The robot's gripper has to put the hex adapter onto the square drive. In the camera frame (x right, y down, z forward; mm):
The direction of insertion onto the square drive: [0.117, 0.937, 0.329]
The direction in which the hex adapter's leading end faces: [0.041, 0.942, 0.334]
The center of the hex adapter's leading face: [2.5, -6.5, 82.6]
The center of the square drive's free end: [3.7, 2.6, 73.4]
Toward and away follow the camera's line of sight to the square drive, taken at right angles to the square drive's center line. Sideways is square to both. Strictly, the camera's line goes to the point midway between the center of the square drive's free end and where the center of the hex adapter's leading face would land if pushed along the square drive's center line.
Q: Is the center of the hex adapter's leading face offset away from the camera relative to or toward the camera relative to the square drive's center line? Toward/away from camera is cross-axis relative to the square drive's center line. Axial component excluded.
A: Away
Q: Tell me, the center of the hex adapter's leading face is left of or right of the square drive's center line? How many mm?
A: Left, 1 mm
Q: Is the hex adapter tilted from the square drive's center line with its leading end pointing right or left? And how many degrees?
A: Left, 4 deg
